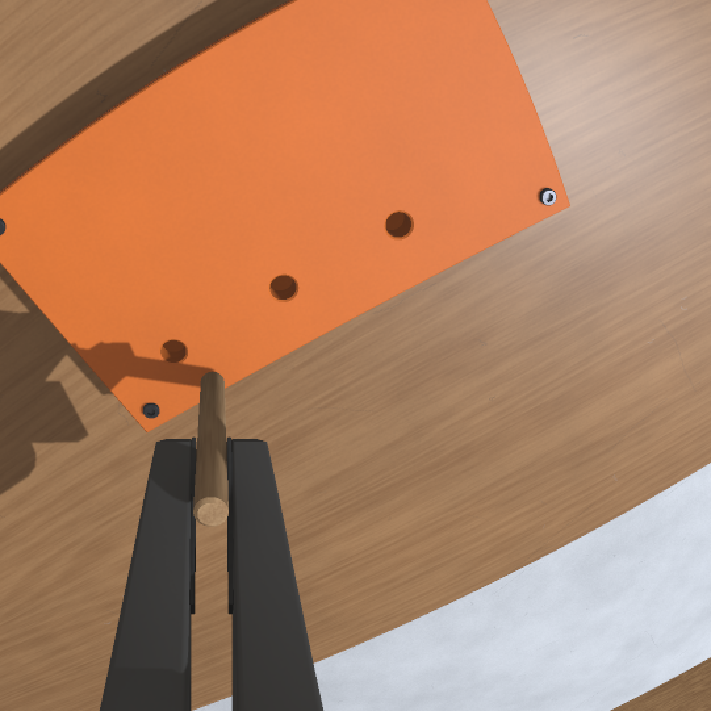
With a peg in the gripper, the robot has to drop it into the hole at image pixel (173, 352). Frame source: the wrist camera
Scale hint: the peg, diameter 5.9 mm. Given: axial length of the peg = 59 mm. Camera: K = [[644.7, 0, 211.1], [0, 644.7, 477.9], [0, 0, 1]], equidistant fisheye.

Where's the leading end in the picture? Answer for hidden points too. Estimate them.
(212, 381)

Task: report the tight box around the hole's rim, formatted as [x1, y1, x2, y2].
[160, 340, 186, 363]

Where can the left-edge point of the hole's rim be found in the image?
(160, 352)

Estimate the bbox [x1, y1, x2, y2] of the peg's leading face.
[203, 373, 221, 389]

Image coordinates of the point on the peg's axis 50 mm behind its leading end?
(211, 485)

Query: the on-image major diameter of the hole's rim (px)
26 px

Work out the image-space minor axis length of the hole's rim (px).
23 px

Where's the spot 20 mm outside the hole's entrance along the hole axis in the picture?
(171, 395)

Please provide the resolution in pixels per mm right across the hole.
4.1

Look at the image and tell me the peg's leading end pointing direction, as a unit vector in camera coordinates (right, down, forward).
[0.01, -0.50, 0.86]

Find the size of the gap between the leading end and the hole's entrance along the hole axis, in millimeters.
1.8 mm

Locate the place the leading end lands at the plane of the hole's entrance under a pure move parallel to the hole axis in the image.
(212, 378)

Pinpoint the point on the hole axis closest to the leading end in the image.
(173, 355)

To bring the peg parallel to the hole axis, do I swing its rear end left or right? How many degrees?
right, 2.1°

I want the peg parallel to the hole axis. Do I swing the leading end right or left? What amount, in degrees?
left, 2.1°

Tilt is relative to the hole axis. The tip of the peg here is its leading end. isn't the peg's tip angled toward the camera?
no

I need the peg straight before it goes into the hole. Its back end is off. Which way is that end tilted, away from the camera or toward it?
Toward the camera.

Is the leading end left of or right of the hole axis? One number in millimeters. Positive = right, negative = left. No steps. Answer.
9.5

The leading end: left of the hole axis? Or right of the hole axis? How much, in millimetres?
right, 9.5 mm

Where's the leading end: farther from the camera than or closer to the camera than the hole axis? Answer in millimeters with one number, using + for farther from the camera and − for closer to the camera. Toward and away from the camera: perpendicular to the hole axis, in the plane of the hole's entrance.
7.4

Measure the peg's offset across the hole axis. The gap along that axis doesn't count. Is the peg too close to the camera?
No.
